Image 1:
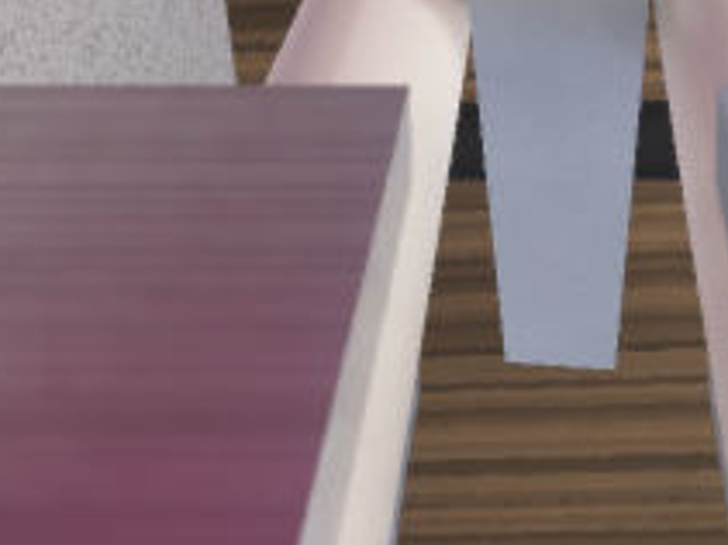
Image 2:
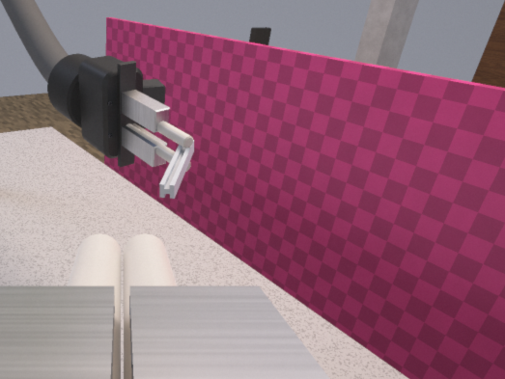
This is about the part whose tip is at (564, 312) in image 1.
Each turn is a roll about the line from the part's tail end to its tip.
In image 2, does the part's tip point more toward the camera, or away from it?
Toward
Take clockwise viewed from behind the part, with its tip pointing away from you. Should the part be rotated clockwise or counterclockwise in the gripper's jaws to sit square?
Counterclockwise
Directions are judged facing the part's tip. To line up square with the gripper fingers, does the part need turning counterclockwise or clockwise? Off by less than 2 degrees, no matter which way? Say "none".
Clockwise
